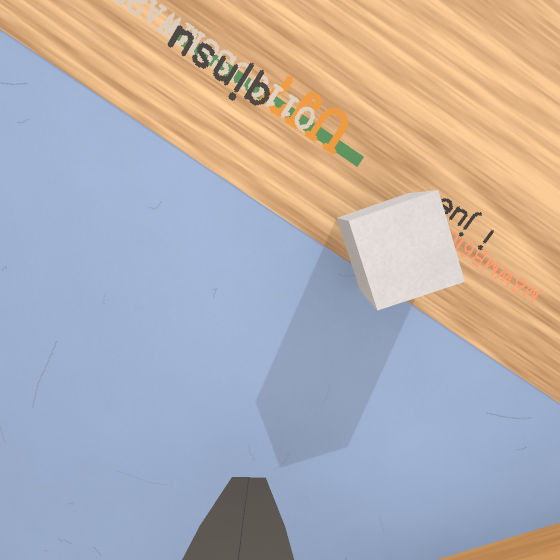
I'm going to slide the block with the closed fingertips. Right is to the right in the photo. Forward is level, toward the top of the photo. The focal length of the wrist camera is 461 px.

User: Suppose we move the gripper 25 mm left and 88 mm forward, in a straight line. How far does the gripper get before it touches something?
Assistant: All the way

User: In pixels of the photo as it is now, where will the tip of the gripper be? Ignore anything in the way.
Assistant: [143, 160]

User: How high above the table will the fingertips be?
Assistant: 13 mm
